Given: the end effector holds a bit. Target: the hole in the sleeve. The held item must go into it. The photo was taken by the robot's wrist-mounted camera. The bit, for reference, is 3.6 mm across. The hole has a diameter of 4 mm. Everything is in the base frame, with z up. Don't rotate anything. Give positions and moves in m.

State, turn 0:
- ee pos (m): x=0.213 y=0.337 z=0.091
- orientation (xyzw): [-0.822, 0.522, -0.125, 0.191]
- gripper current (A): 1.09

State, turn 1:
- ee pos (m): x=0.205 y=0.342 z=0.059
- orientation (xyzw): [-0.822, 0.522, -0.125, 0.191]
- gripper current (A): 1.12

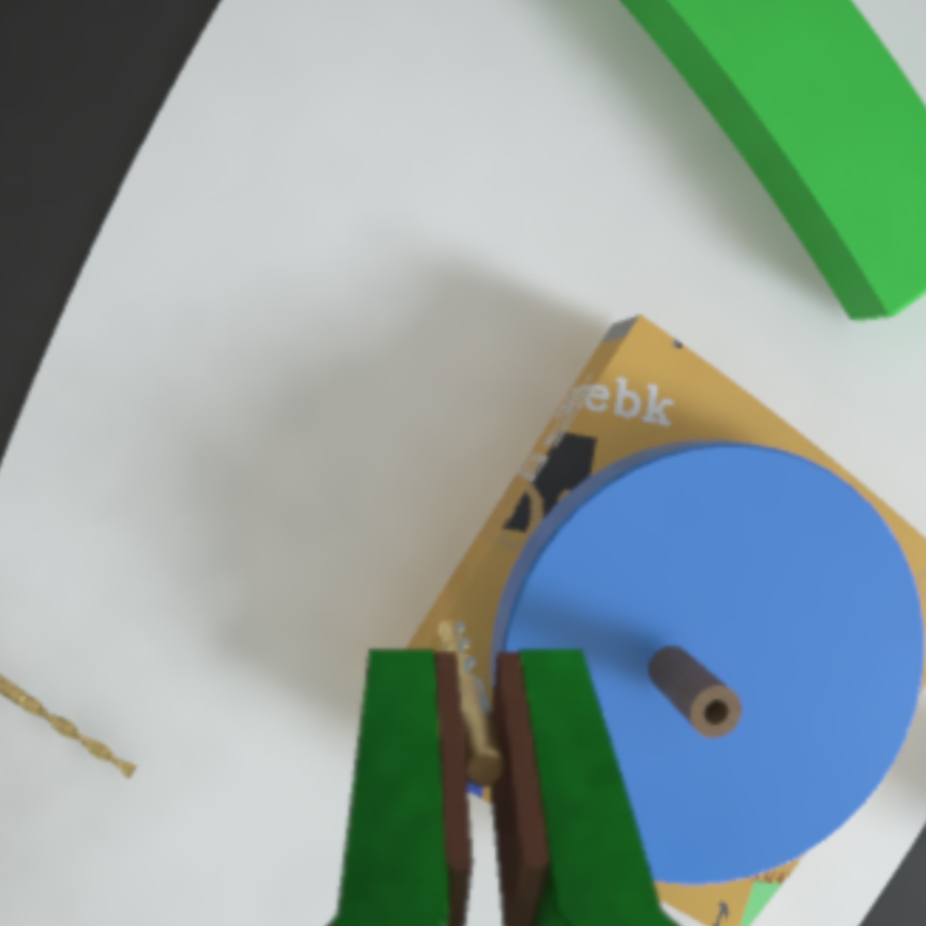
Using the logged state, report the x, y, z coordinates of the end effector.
x=0.205 y=0.342 z=0.059
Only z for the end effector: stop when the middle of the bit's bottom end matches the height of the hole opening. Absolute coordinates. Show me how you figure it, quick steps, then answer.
Now at x=0.205 y=0.342 z=0.059
Move by x=0.000 y=0.000 z=-0.006
x: 0.205 + 0.000 = 0.205
y: 0.342 + 0.000 = 0.342
z: 0.059 - 0.006 = 0.053
Final answer: x=0.205 y=0.342 z=0.053
